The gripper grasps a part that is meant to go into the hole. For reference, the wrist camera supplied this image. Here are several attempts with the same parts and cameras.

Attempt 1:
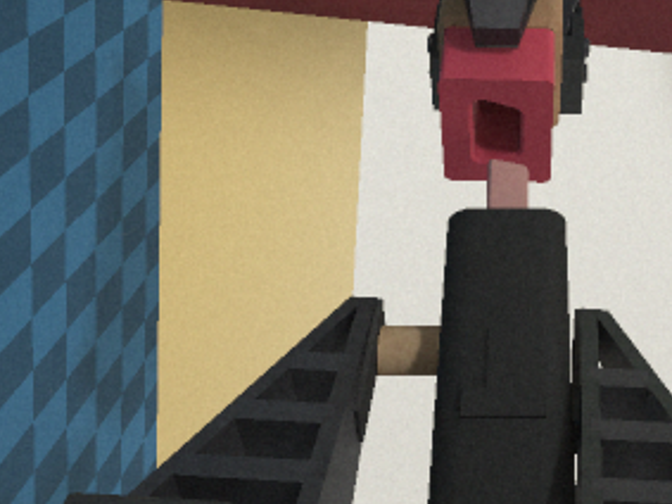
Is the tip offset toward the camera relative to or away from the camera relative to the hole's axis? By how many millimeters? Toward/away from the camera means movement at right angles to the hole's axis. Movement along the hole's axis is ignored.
1 mm away
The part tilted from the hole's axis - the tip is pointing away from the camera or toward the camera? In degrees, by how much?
4.7° toward
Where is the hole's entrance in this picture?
(496, 132)

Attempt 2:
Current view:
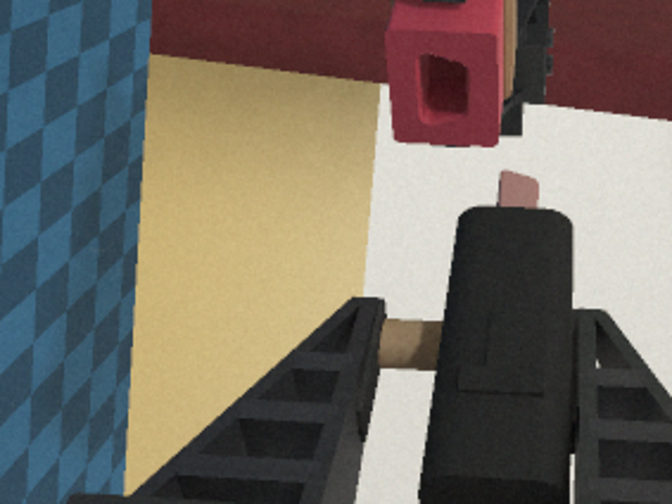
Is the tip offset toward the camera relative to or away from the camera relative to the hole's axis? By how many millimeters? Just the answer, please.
9 mm away
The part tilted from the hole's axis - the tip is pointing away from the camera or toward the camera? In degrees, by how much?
0.0°
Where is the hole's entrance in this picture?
(443, 90)

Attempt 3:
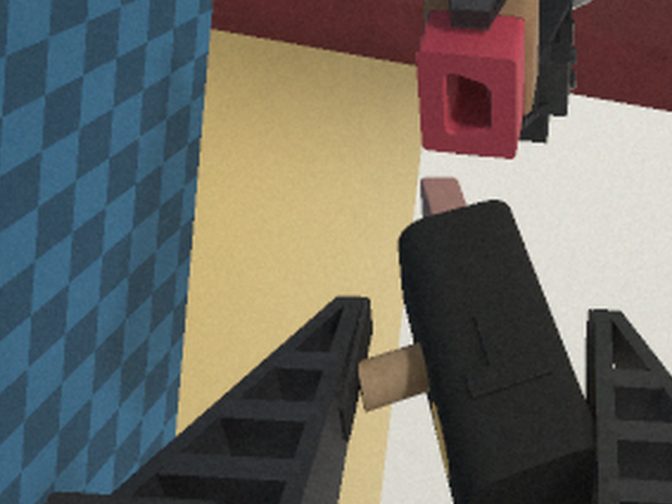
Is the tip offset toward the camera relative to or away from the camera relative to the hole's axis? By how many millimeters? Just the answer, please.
5 mm toward
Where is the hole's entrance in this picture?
(467, 106)

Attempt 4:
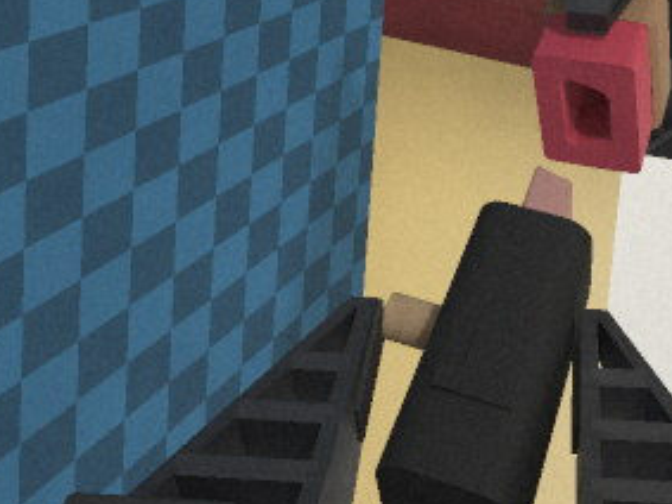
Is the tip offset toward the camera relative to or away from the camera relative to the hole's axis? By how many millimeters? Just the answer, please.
2 mm toward
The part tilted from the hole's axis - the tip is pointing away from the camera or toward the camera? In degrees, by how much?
2.6° toward
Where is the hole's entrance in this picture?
(586, 115)

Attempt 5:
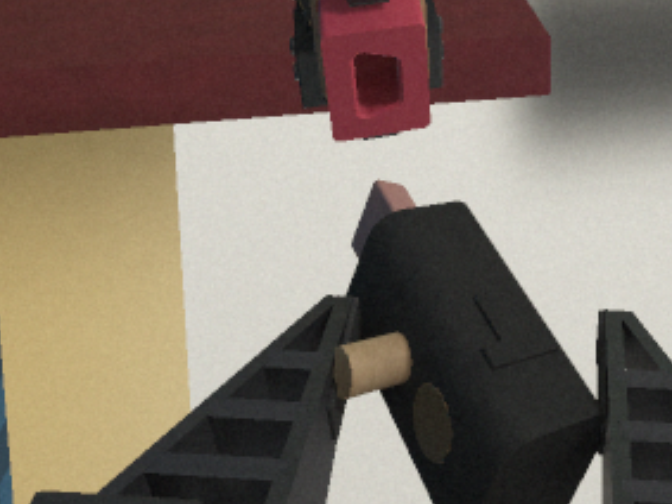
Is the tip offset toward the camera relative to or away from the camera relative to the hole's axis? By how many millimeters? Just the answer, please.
0 mm
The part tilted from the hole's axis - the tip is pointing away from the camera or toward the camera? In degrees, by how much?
0.7° toward
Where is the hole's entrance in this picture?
(378, 84)
